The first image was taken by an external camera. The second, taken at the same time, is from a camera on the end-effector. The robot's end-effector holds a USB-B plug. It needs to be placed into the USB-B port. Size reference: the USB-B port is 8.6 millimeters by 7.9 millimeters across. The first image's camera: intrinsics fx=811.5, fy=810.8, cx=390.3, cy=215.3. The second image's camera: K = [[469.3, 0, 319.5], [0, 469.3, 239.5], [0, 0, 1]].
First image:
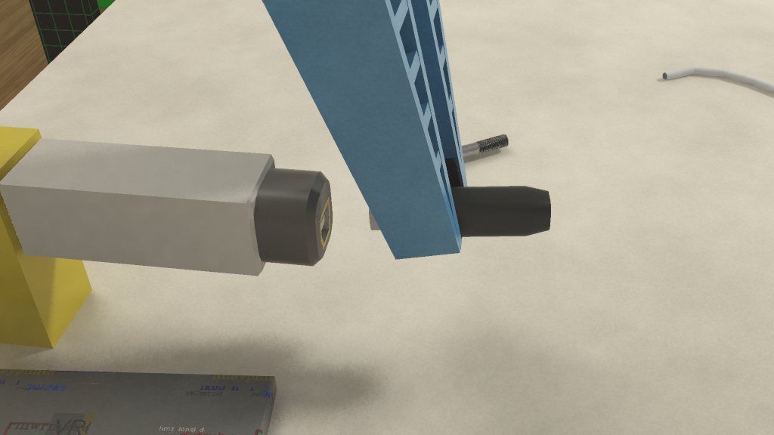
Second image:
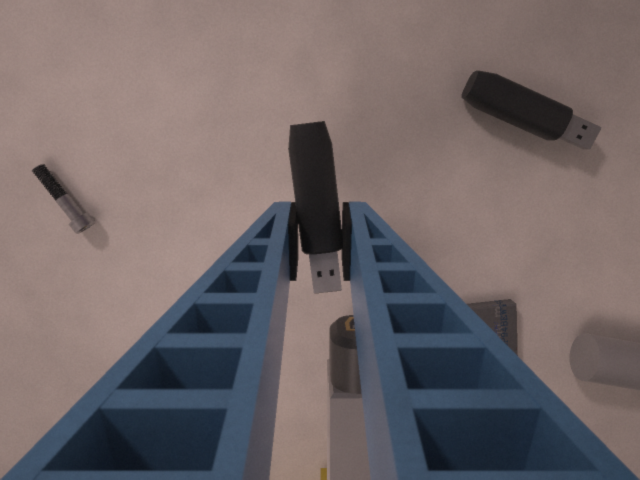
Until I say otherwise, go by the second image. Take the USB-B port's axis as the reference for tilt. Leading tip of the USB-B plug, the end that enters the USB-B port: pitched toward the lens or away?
Away
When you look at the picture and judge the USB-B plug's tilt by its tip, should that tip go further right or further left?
The tip should go further left.
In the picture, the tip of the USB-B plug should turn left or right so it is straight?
left
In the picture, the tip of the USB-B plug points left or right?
right
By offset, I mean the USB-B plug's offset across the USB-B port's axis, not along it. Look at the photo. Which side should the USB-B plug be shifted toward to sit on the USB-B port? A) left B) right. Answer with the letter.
B
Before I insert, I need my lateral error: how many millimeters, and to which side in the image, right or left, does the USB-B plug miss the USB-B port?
10.6 mm, left
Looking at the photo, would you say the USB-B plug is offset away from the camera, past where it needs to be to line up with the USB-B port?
Yes
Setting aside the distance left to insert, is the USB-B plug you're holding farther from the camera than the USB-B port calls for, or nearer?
Farther
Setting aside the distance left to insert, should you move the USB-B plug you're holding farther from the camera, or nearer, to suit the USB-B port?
Nearer
